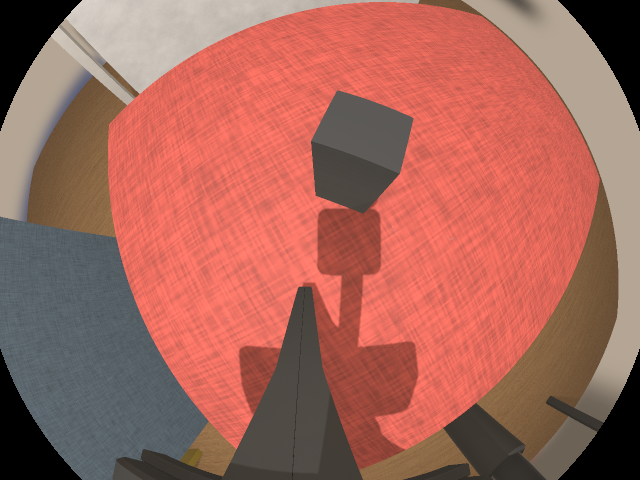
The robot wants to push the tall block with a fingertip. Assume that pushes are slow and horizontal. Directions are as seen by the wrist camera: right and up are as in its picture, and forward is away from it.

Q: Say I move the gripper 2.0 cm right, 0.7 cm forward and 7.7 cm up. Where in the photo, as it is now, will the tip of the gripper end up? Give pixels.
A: [335, 170]

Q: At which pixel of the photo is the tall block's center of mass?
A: [354, 163]

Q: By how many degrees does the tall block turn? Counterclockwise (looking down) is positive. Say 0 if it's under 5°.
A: -32

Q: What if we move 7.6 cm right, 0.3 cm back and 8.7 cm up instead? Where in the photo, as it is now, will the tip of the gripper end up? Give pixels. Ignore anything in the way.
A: [417, 157]

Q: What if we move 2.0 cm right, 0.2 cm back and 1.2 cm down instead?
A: [337, 308]
